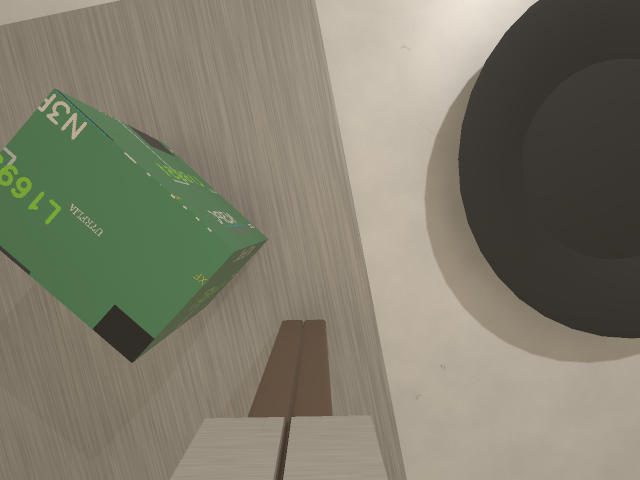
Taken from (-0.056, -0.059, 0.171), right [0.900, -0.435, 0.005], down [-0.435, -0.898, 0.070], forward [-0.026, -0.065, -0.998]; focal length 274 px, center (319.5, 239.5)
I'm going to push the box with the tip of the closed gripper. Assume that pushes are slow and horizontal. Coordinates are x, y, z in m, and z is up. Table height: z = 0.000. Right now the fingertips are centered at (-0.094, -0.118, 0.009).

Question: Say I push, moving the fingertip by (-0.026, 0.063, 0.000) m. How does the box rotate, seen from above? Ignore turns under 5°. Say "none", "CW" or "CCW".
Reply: none
